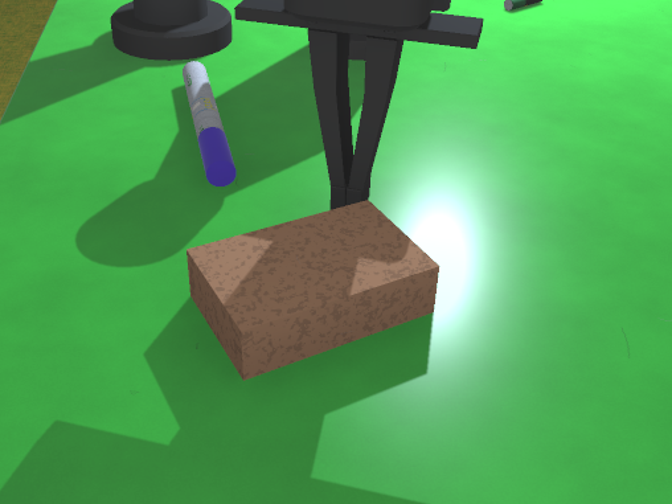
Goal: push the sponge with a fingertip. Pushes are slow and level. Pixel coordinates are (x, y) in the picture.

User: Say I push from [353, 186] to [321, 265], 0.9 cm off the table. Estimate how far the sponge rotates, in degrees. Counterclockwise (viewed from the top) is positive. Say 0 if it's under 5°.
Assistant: -19
